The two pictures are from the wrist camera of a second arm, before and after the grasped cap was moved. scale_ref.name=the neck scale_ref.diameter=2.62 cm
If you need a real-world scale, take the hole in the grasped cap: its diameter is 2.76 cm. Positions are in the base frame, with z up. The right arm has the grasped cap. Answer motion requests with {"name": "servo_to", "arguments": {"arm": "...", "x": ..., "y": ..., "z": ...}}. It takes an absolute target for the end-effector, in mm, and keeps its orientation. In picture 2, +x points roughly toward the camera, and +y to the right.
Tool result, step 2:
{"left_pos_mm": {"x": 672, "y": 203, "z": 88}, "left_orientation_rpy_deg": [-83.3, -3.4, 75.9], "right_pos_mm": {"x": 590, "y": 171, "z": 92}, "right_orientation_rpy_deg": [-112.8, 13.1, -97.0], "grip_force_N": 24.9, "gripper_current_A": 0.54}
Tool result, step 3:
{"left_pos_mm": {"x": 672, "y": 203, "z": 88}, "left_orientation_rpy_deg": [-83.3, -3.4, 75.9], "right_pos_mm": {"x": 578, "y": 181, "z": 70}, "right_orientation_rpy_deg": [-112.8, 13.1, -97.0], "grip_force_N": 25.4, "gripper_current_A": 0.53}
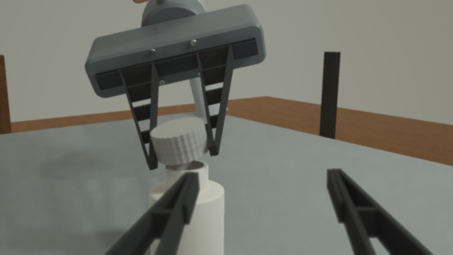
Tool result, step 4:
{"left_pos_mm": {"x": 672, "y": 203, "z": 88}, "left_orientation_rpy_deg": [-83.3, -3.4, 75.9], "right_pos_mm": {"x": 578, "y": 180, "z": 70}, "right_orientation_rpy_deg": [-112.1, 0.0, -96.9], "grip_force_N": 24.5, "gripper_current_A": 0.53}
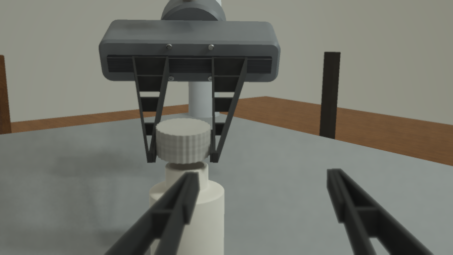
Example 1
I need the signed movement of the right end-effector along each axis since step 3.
{"x": 0, "y": -1, "z": 0}
